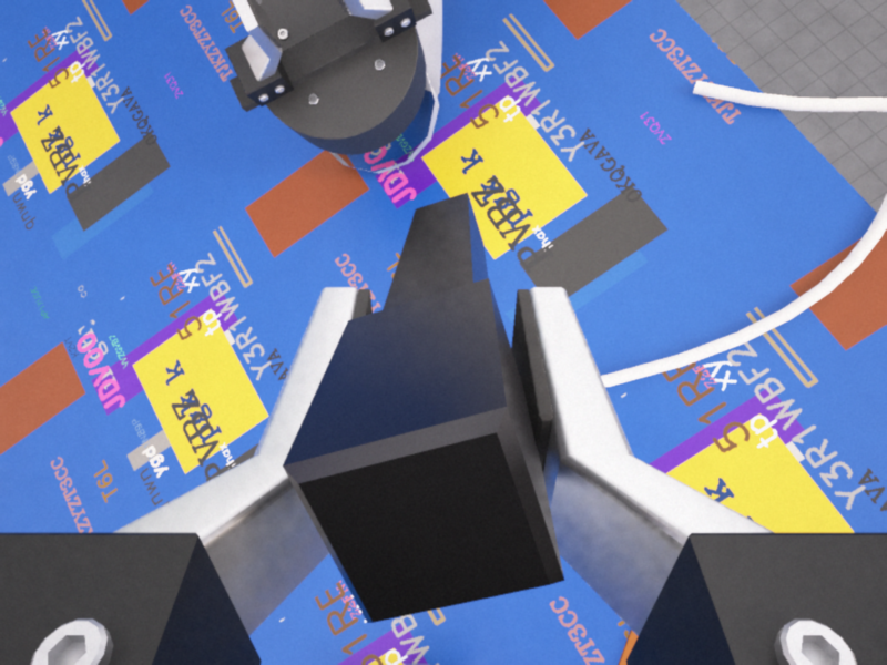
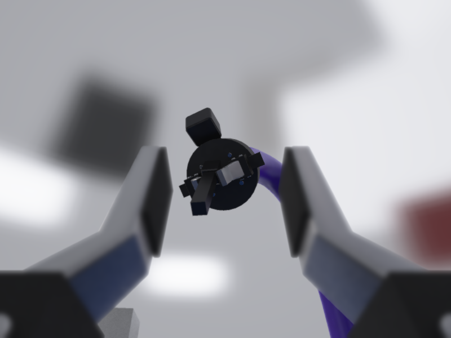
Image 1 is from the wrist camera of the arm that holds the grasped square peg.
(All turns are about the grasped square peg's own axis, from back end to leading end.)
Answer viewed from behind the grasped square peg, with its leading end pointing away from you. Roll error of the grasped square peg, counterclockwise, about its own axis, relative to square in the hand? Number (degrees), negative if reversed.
18

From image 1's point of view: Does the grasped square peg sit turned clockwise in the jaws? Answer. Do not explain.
No

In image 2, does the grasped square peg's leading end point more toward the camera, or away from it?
Toward

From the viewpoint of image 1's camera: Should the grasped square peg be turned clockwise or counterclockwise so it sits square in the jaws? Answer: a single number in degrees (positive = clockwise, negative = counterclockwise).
18

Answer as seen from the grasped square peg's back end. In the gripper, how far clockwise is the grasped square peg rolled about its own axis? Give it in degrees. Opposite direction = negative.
-18
